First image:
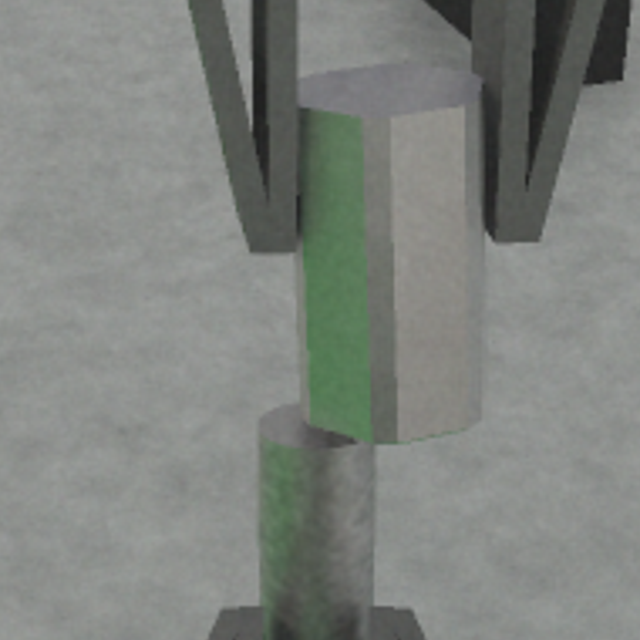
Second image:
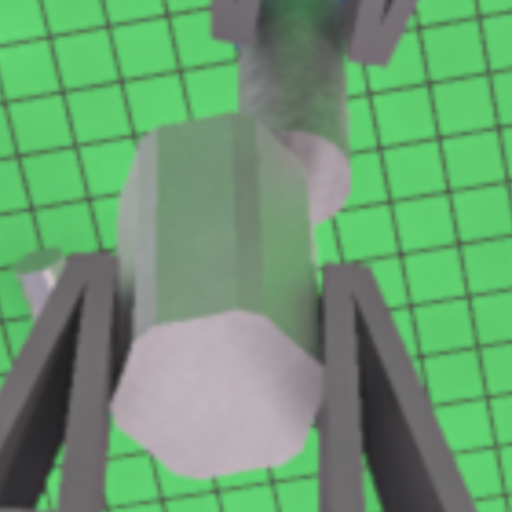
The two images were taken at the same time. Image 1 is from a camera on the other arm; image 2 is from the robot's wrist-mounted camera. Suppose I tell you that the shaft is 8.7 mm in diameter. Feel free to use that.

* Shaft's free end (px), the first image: [316, 424]
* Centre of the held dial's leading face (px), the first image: [394, 406]
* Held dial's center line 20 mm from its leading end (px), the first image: [388, 143]
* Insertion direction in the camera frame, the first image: [0.00, 0.92, 0.38]
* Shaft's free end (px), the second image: [293, 180]
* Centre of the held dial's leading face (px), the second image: [214, 189]
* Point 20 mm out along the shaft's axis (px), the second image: [295, 348]
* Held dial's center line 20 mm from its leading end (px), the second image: [218, 358]
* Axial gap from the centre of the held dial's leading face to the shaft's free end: 0.9 mm
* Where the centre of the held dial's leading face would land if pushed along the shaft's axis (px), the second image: [214, 182]
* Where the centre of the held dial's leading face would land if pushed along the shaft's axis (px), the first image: [394, 417]
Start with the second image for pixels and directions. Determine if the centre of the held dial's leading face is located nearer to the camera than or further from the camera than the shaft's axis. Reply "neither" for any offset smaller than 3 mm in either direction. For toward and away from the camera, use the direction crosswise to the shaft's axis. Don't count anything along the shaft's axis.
neither
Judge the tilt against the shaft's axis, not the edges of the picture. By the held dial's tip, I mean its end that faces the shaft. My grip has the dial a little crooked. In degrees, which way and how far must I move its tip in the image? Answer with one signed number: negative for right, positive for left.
-2°
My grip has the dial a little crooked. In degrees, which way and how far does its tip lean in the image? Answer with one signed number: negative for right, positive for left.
2°
